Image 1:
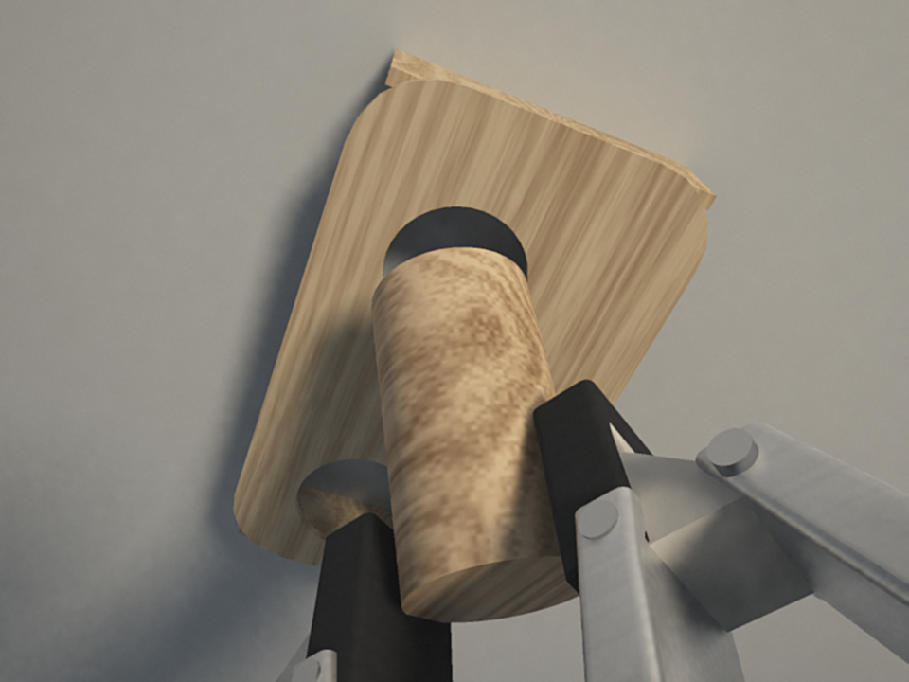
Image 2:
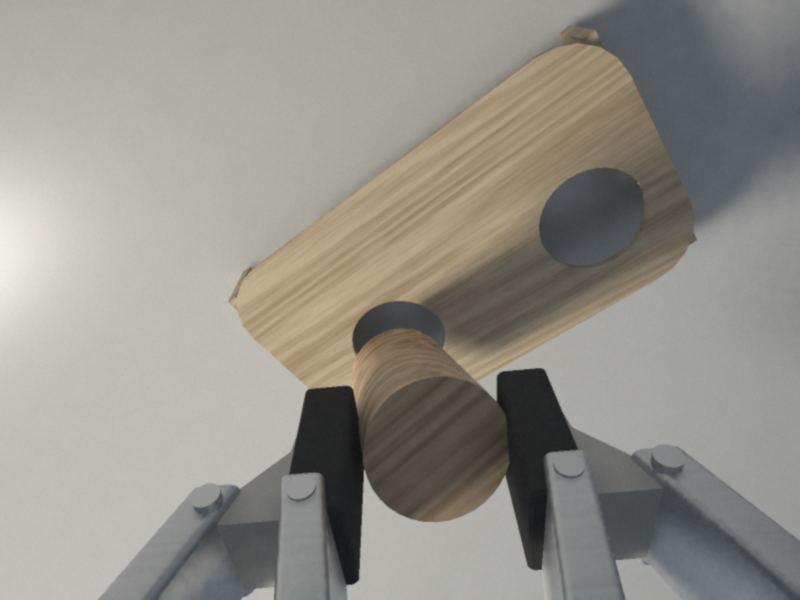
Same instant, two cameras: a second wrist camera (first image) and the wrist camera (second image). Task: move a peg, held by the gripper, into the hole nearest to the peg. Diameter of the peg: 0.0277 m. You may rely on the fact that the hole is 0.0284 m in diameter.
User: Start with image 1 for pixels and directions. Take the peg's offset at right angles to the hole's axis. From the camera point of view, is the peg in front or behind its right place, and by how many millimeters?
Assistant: In front, 1.9 mm
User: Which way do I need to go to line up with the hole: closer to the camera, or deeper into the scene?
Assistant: Deeper into the scene.
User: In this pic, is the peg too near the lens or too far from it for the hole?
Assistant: Too near
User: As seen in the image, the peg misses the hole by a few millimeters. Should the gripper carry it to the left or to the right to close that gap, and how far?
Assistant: To the right, 1.3 mm
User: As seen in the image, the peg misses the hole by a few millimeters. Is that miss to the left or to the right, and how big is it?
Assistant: To the left, 1.3 mm
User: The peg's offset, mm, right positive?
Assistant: -1.3 mm
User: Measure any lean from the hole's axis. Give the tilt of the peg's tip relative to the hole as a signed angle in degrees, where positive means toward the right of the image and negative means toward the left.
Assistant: -6°
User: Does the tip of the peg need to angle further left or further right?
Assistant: Further right
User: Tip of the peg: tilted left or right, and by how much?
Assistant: Left by 6°
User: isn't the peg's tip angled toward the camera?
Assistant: yes
